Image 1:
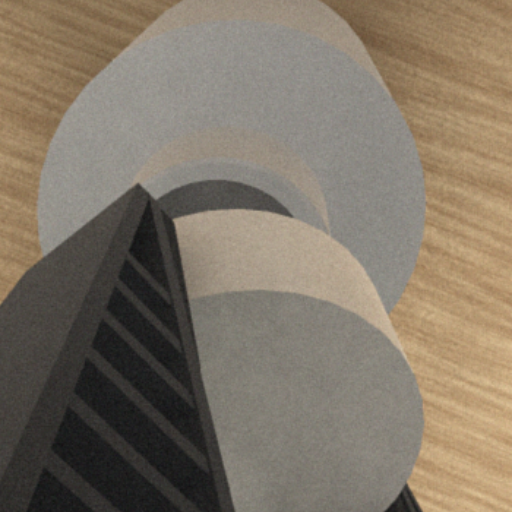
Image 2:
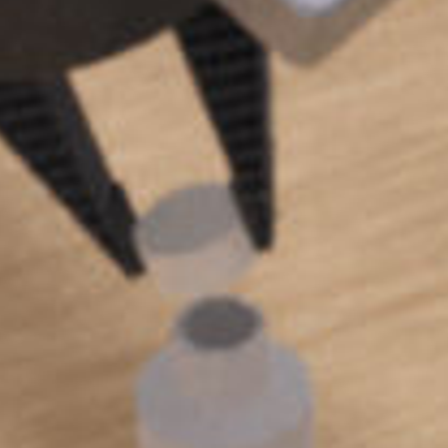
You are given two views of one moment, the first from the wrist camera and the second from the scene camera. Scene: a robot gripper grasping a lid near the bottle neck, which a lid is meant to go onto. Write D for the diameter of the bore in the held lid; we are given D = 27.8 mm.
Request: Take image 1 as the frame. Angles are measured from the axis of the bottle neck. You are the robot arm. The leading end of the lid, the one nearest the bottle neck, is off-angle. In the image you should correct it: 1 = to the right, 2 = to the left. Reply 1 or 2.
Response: 1
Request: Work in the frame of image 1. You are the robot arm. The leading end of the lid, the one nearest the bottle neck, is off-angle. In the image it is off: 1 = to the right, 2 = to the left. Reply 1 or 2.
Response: 2
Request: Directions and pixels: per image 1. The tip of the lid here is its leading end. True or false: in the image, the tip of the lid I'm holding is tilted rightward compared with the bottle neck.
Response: False
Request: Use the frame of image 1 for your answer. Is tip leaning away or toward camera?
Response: toward
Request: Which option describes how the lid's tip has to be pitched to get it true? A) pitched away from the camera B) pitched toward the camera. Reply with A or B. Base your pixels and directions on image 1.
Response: A
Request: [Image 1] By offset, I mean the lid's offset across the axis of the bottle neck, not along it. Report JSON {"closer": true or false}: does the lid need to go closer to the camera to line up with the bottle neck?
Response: {"closer": true}
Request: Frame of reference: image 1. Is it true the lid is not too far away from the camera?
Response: No
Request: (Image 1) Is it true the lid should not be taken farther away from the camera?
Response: Yes
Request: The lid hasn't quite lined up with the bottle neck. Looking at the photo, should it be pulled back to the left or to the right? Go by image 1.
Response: It should be pulled back to the left.
